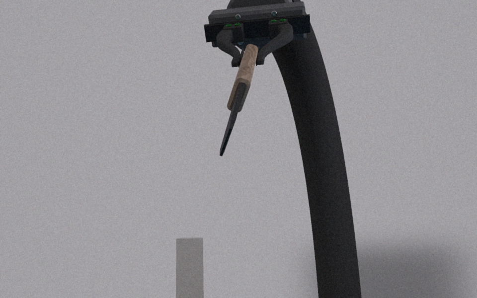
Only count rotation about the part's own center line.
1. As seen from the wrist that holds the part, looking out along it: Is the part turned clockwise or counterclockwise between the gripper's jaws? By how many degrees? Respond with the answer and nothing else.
Counterclockwise, 24.9°
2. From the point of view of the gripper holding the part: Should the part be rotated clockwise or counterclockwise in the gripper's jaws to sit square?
Clockwise
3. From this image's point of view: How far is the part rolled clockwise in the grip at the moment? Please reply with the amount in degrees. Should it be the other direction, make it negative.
24.9
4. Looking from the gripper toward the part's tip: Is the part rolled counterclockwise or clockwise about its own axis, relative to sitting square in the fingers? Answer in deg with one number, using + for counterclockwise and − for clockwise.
24.9
